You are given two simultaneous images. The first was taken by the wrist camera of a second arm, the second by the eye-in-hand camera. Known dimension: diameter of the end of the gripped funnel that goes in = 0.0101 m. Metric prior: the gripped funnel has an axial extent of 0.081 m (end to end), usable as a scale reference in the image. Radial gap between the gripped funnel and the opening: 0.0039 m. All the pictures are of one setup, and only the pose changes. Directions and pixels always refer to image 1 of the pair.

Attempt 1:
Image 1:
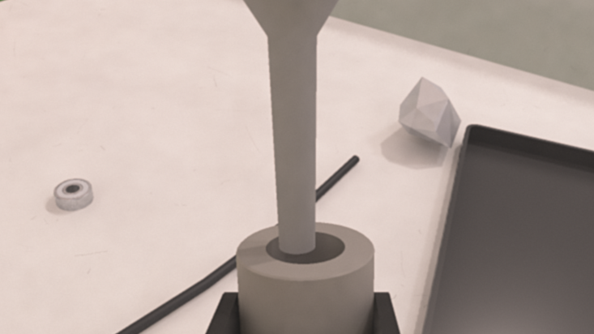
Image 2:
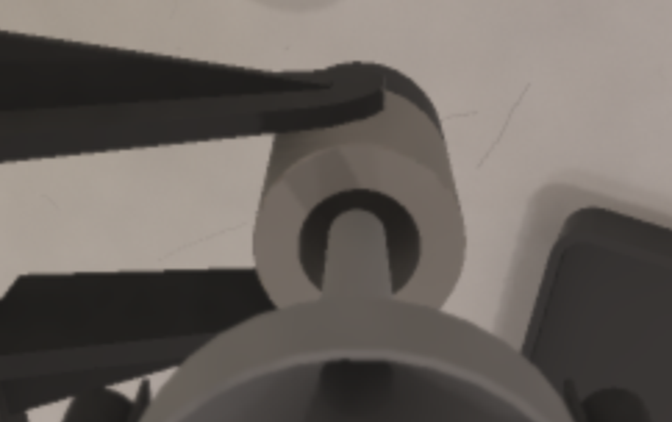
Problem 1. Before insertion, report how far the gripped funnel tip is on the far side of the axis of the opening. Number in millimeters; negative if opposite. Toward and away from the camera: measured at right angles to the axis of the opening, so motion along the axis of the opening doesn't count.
-0.1

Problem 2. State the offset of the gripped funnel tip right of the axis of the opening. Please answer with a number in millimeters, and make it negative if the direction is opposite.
-1.8

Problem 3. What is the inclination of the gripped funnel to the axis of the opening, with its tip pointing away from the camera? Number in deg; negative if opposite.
0.0

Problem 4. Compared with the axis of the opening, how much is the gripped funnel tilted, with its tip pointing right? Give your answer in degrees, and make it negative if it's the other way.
0.0

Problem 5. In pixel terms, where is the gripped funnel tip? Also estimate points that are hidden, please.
[297, 246]

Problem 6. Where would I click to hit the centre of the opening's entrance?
[305, 246]

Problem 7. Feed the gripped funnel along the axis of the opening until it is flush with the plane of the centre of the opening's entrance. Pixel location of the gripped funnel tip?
[297, 247]

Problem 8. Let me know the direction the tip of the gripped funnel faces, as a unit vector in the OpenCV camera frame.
[0.01, 0.96, 0.27]

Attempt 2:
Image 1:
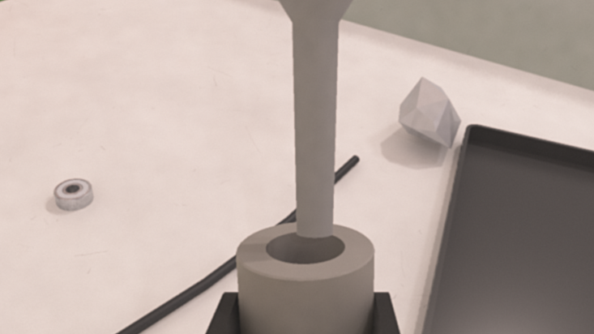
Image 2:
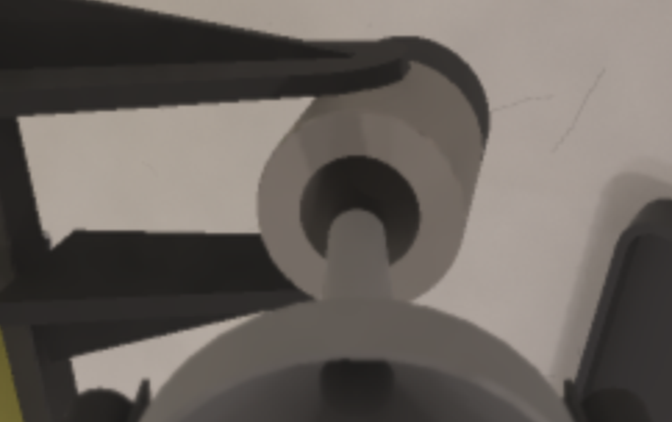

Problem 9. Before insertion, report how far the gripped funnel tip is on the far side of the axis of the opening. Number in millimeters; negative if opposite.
-0.1

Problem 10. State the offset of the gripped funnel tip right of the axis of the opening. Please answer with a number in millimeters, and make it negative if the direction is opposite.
+2.1

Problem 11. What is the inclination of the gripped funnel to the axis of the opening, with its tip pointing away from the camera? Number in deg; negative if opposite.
-9.4

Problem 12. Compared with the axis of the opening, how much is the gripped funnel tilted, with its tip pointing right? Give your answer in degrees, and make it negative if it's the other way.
-1.1

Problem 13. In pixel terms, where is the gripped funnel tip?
[314, 233]

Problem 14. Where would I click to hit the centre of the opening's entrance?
[305, 246]

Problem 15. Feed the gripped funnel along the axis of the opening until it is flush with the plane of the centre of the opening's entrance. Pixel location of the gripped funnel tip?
[315, 246]

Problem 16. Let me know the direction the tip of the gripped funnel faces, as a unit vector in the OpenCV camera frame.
[-0.01, 0.99, 0.10]

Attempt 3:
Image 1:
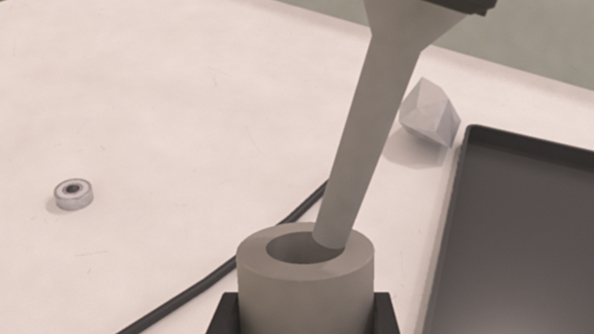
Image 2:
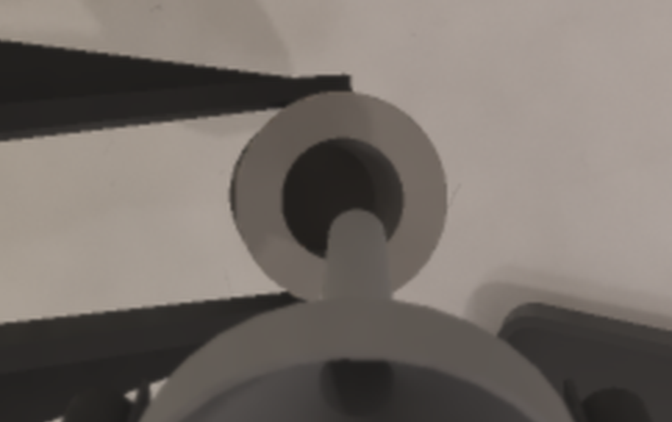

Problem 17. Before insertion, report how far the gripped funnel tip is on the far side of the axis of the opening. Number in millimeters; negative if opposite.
+1.1

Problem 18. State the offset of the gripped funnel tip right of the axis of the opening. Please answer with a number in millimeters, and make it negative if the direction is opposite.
+5.3

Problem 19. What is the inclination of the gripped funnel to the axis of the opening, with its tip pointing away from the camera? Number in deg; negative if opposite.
+9.3

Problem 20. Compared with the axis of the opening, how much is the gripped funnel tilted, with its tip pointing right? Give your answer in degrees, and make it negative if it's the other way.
-16.7

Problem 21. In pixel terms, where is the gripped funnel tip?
[329, 238]

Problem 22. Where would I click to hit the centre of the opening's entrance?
[305, 246]

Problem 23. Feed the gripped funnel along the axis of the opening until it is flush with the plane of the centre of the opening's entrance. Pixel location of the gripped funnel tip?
[329, 244]

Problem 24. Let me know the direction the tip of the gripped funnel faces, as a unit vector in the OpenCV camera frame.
[-0.28, 0.87, 0.39]

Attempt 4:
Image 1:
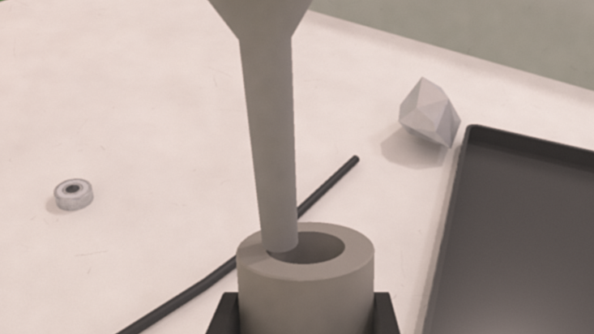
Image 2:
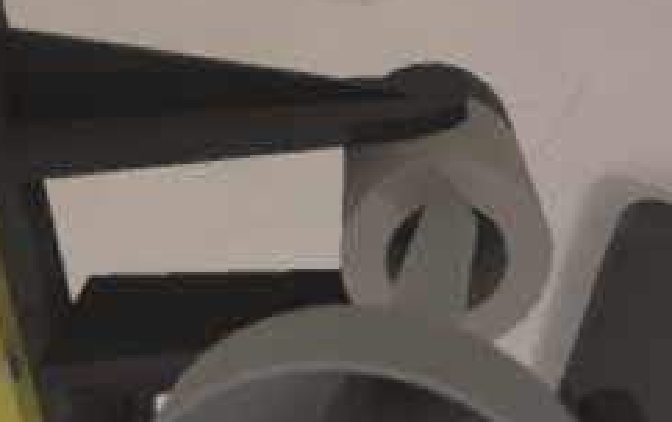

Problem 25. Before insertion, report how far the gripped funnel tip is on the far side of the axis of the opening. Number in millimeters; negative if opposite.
+1.0

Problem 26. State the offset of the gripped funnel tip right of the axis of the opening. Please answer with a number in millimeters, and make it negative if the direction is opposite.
-5.6

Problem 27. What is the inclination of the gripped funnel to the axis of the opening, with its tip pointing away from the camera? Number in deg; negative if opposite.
+9.5

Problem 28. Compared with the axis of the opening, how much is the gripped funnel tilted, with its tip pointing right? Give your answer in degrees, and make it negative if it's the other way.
+1.7

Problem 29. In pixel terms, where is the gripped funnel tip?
[280, 242]

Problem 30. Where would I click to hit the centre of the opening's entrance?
[305, 246]

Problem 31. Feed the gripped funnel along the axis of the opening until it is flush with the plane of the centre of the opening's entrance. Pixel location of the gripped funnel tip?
[280, 245]

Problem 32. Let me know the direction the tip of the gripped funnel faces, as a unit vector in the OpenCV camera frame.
[0.03, 0.91, 0.42]

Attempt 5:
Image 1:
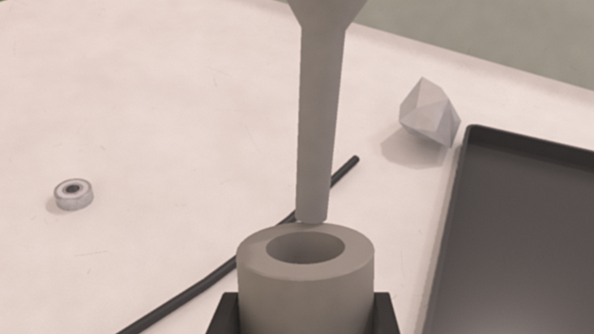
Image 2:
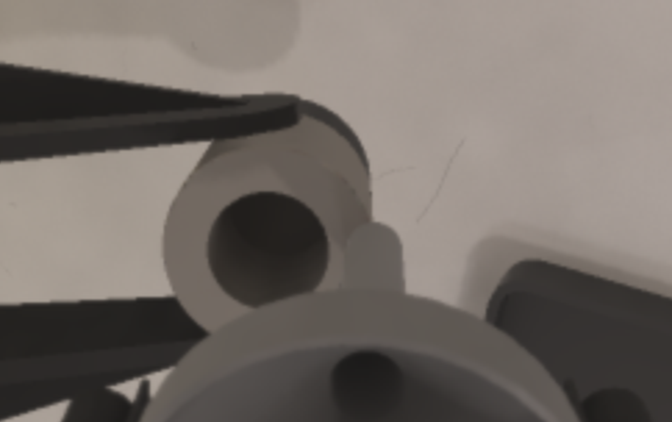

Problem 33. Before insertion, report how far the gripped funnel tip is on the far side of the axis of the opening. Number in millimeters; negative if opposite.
+15.3

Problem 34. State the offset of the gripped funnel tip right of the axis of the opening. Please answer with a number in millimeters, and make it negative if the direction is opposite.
+1.4

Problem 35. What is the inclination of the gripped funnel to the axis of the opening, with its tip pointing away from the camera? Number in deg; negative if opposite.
+2.4

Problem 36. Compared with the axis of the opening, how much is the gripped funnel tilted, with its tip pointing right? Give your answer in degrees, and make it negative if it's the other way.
-4.4

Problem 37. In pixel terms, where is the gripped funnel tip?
[311, 217]

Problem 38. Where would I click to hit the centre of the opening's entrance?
[305, 246]

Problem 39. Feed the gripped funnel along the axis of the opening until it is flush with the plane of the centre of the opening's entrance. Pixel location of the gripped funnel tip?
[311, 221]

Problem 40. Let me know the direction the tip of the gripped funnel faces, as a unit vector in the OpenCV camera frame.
[-0.07, 0.95, 0.30]

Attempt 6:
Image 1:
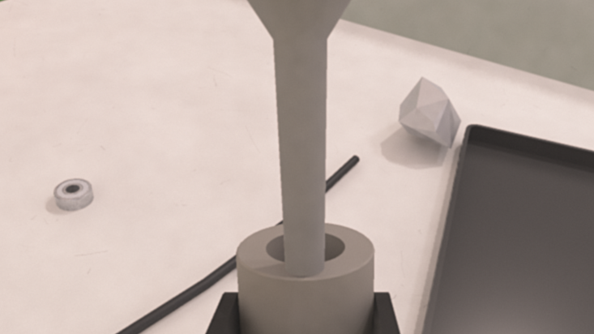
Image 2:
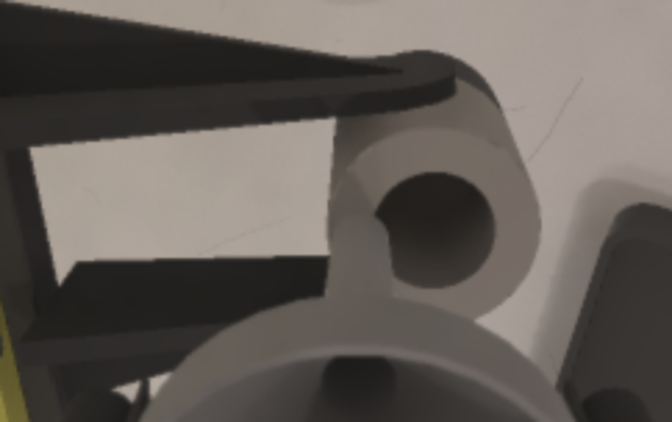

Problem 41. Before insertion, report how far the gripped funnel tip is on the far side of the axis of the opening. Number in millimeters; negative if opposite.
-10.5

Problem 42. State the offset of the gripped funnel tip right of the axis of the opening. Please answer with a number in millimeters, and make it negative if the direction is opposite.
-0.2

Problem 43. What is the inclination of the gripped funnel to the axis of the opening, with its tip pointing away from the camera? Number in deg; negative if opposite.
0.0

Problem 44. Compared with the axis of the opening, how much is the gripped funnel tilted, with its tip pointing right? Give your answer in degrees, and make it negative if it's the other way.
0.0

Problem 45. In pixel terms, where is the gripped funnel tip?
[304, 267]

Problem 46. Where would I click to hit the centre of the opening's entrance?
[305, 246]

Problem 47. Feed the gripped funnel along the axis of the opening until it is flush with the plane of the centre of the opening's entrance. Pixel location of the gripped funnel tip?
[304, 267]

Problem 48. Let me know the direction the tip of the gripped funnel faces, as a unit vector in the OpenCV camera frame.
[0.01, 0.96, 0.27]
